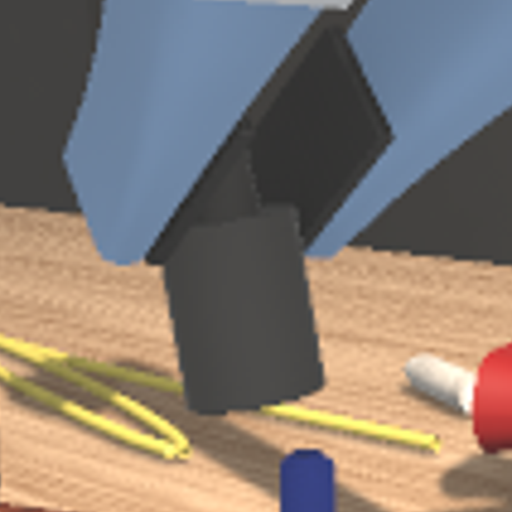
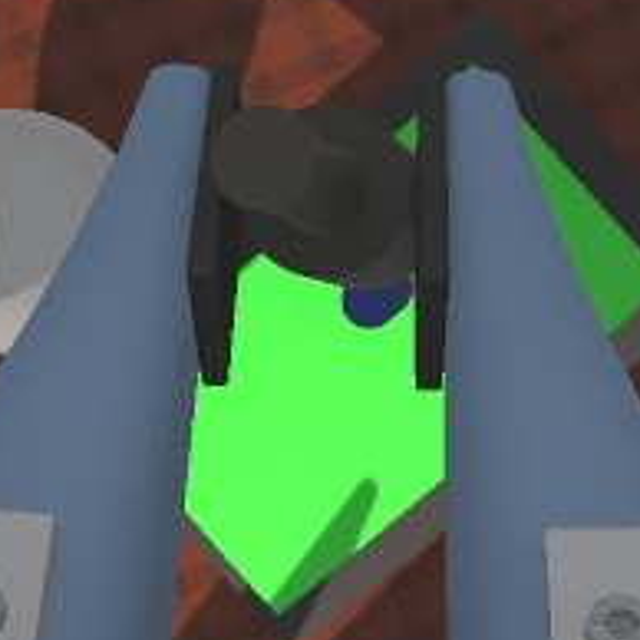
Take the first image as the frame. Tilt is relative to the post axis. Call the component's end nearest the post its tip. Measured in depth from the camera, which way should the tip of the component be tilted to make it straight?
Away from the camera

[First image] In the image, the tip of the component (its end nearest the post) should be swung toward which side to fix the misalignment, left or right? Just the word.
left

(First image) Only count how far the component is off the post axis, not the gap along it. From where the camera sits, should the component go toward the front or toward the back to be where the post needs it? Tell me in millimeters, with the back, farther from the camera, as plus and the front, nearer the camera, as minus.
-8.8 mm

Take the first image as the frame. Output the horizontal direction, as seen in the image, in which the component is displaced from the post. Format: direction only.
left

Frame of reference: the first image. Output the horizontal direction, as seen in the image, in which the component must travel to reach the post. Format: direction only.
right
